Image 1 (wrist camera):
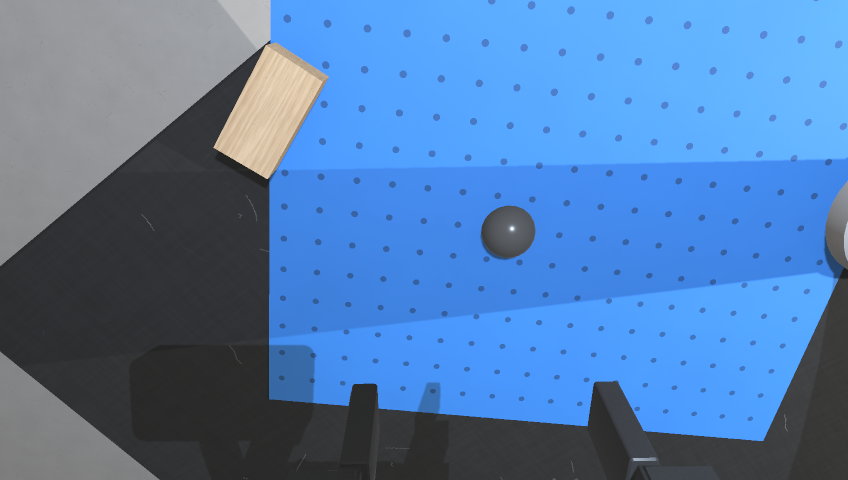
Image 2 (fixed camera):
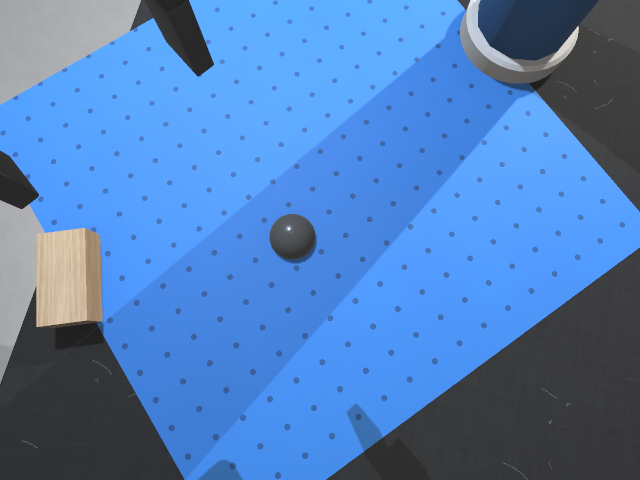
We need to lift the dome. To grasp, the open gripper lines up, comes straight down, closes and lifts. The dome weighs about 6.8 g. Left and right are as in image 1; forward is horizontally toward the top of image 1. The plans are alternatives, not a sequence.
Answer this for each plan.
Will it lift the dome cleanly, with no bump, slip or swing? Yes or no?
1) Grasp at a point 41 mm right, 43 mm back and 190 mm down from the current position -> No
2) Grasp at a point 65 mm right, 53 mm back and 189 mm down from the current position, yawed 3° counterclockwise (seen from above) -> No
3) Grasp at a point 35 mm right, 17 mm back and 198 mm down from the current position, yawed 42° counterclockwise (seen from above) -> Yes
